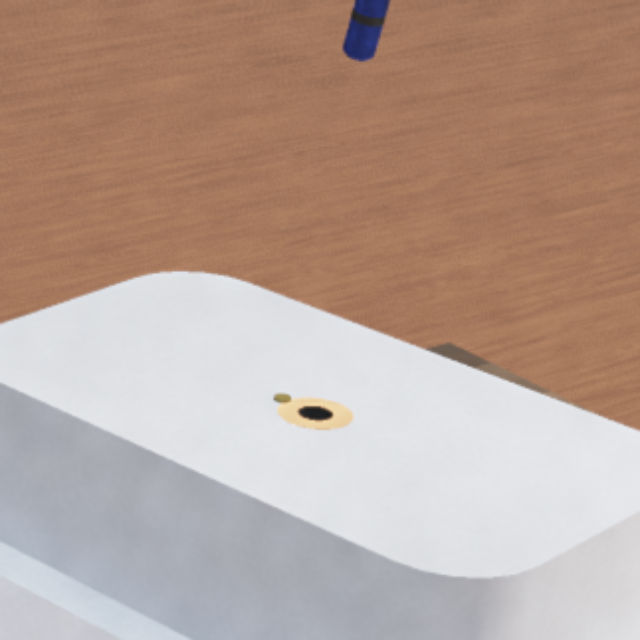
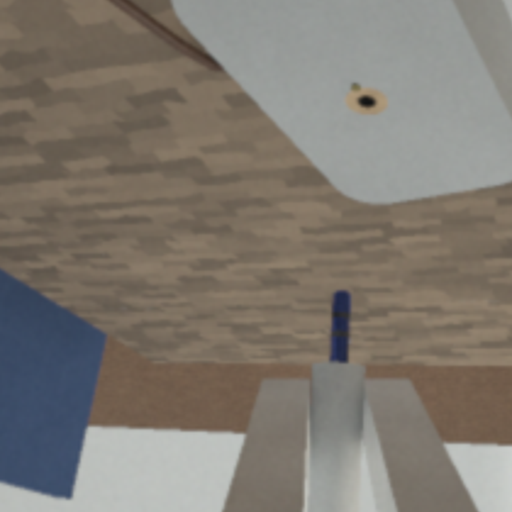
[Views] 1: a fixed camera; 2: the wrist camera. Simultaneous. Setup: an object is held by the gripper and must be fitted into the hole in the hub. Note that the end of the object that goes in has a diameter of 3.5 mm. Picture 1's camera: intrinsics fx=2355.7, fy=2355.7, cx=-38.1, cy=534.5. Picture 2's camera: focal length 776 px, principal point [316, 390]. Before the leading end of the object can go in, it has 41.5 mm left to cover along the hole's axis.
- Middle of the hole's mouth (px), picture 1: [315, 413]
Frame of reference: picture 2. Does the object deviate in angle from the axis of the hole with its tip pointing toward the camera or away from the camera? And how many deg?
Toward, 10°
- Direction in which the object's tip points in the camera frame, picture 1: [-0.16, 0.79, 0.59]
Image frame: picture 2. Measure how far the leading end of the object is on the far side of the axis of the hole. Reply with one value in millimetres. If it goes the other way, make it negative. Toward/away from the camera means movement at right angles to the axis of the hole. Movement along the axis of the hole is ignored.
-0.1
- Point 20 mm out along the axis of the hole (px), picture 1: [334, 248]
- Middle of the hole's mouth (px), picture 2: [366, 101]
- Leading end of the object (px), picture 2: [342, 291]
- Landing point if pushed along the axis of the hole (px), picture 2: [366, 101]
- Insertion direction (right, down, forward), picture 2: [0.13, -0.95, 0.27]
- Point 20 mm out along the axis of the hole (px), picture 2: [355, 189]
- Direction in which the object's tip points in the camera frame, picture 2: [0.05, -0.99, 0.10]
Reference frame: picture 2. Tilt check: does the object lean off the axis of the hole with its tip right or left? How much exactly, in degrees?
Left, 5°
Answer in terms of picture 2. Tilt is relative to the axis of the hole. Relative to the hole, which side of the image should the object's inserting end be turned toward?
Right
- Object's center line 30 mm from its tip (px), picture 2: [334, 453]
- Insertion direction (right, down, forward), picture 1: [-0.04, 0.88, 0.47]
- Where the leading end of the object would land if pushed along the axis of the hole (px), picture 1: [315, 413]
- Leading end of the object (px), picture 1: [357, 55]
